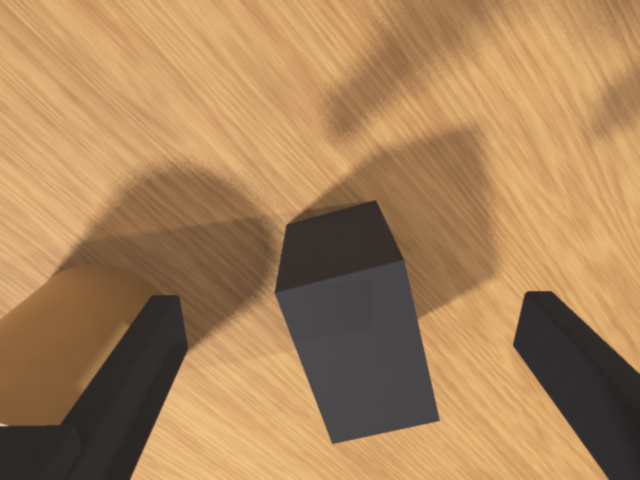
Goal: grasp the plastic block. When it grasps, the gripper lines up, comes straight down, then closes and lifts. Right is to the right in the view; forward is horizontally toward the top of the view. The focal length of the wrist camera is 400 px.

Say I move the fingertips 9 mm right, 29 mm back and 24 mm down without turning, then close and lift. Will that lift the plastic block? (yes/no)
yes
